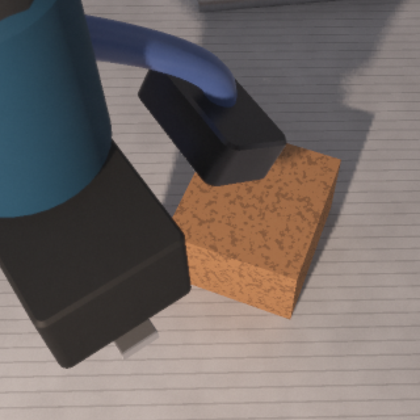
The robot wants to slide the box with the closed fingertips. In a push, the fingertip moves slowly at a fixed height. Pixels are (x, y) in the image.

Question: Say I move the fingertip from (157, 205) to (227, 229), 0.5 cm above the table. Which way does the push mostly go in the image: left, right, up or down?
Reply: right

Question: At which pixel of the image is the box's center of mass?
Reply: (254, 219)

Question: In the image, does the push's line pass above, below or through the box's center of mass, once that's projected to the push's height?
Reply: Through it

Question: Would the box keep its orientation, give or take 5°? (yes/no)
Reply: yes
